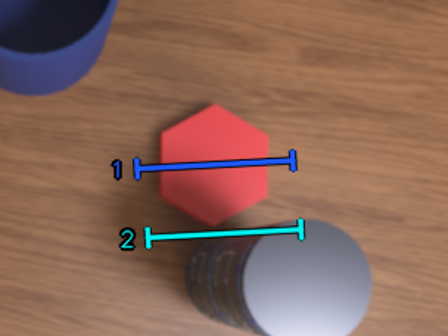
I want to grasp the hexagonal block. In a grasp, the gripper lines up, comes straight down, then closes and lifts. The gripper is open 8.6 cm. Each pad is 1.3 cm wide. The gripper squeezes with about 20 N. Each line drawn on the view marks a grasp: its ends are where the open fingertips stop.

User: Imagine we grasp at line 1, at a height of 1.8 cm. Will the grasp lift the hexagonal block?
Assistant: No.
